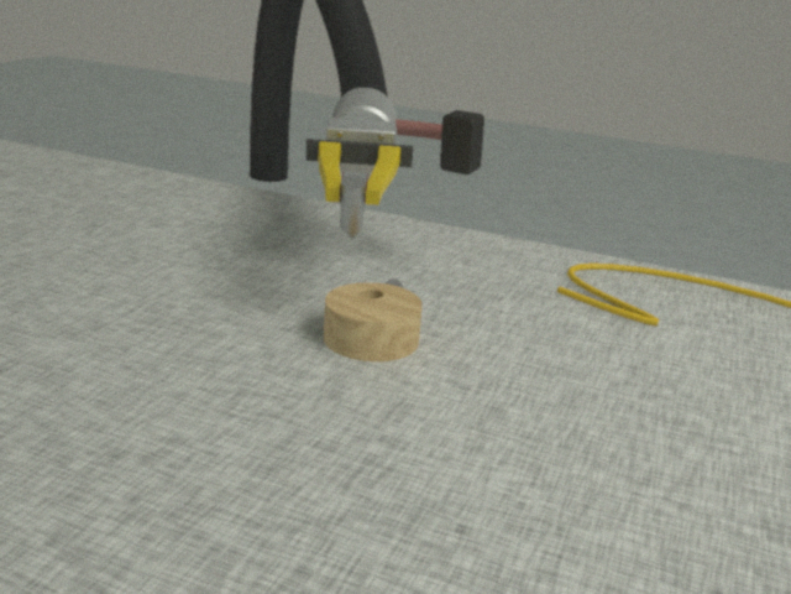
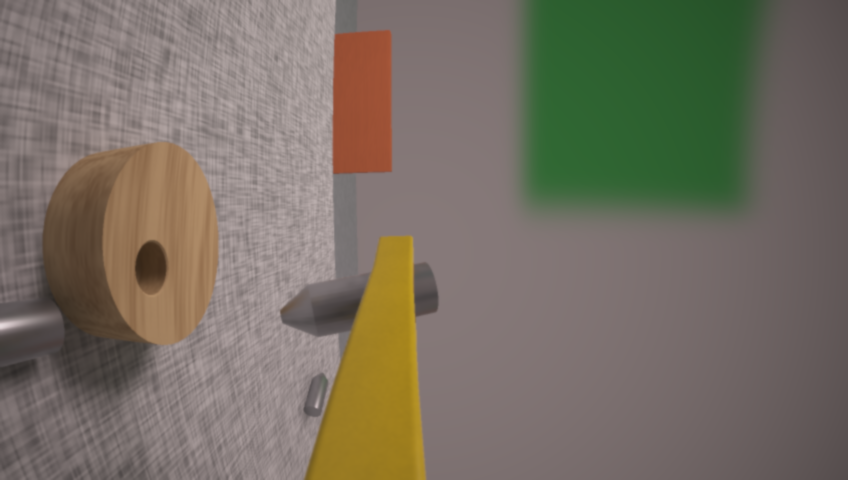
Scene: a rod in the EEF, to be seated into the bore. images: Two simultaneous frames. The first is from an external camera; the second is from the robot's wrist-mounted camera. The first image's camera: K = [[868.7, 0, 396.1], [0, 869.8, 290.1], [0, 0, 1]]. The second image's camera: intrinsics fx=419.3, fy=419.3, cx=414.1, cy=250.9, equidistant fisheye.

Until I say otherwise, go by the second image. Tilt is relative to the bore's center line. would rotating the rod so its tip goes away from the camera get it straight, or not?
yes
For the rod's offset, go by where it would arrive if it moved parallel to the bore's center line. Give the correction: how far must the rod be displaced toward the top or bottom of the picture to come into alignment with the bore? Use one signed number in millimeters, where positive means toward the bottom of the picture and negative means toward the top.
-15 mm
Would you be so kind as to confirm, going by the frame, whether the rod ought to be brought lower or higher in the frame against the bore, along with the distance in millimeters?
Higher, 15 mm
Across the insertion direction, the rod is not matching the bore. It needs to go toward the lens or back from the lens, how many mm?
Toward the lens, 10 mm.
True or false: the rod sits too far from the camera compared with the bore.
True
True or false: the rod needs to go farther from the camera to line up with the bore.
False
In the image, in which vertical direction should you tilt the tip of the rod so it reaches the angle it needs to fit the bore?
Up
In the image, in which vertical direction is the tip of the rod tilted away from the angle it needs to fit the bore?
Down
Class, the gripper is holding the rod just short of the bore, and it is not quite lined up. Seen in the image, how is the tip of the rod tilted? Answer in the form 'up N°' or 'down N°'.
down 11°
